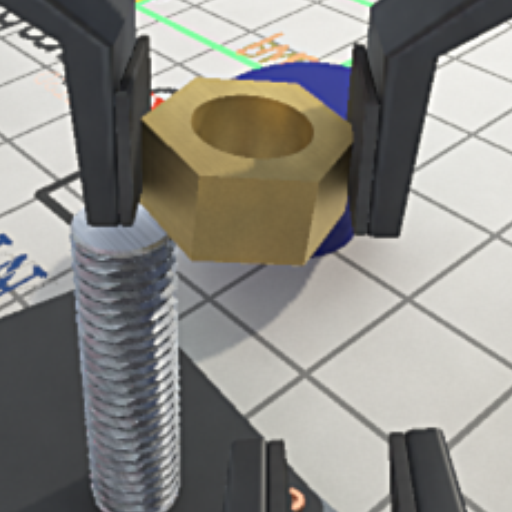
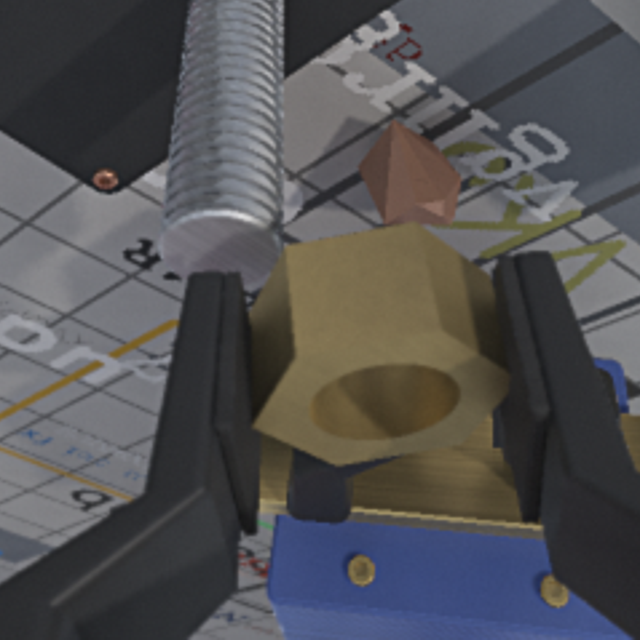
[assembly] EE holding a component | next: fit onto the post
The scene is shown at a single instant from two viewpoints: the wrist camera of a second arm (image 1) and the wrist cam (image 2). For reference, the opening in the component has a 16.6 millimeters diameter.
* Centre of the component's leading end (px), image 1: (242, 207)
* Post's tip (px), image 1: (123, 221)
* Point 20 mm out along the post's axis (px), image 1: (116, 100)
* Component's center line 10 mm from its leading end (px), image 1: (249, 147)
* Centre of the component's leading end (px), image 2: (366, 294)
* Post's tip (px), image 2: (220, 253)
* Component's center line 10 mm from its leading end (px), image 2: (379, 372)
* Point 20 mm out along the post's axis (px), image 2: (209, 408)
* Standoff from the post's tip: 5 mm
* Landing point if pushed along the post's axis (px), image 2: (363, 258)
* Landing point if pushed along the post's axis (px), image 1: (241, 237)
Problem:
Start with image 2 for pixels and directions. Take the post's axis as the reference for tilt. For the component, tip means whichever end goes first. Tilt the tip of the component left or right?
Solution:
Right
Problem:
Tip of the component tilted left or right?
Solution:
Left
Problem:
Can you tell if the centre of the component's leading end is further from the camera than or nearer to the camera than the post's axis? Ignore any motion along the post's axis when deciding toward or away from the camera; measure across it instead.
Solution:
Further
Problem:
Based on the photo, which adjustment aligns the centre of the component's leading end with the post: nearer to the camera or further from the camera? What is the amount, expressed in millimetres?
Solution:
Nearer, 1 mm
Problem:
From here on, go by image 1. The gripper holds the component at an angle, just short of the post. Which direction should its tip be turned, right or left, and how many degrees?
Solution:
Right, 4.3 degrees
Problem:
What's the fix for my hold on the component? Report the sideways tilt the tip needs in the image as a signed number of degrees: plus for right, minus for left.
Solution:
4.3°
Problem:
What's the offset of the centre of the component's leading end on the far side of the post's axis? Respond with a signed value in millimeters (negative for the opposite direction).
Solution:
-5
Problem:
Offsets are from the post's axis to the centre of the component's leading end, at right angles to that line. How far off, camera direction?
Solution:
5 mm too close to the camera.
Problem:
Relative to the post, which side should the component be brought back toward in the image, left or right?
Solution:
Left
